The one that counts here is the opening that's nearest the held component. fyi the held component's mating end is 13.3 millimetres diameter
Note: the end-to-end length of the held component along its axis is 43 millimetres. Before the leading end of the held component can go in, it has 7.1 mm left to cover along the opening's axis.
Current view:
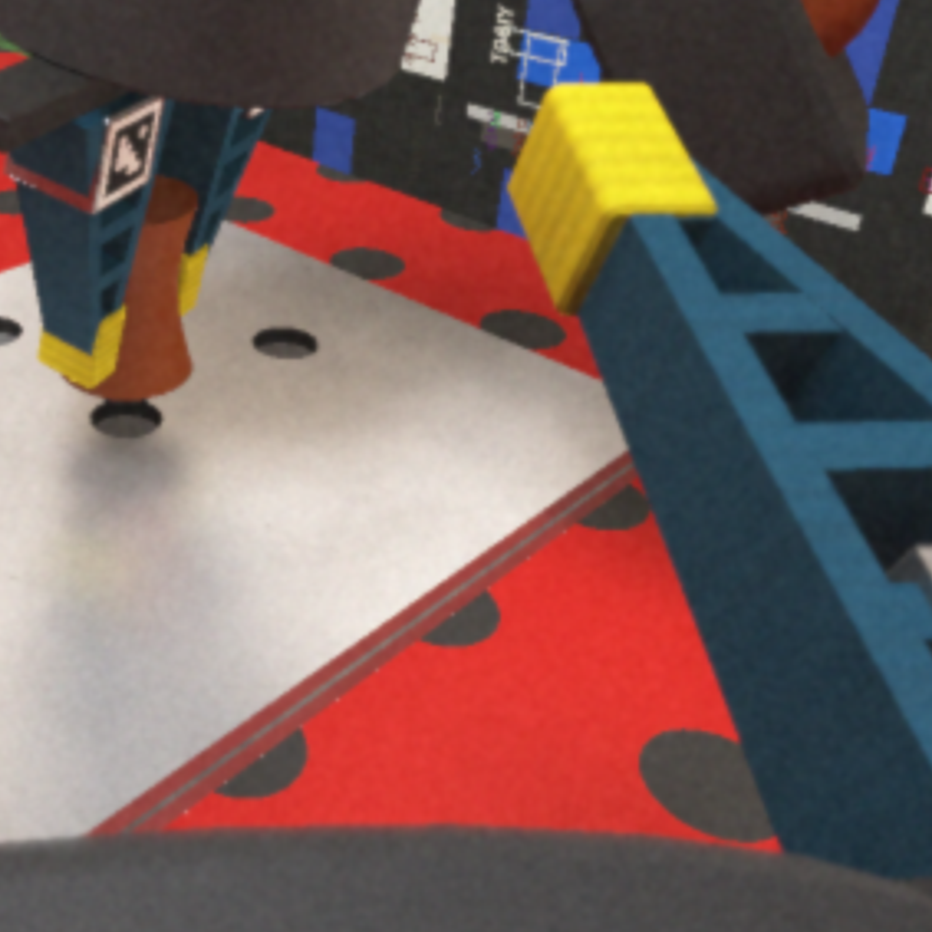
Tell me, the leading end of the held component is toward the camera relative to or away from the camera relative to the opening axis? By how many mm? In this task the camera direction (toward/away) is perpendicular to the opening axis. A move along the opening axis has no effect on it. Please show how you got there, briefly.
Tip at [125, 388], opening at [126, 417]
Gap along the axis ≈ 7.1 mm
Pushed straight in, it lands at [125, 417]
Its miss has a component of 0.4 px away from the camera
Scale that way ≈ 2.63 px/mm
Offset = 0.4 / 2.63 = 0.2 mm
Final answer: Away, 0.2 mm
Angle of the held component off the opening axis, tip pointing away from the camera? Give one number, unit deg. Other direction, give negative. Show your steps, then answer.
If it were straight, the held component would be seen about 58° from end-on
It's seen about 58° from end-on
Its tail end leans 58 - 58 = 0°
Final answer: 0
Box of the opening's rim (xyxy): [89, 398, 162, 438]
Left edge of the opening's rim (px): [89, 417]
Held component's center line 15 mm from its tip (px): [125, 324]
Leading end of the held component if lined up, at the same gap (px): [126, 388]
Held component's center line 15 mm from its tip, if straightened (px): [125, 324]
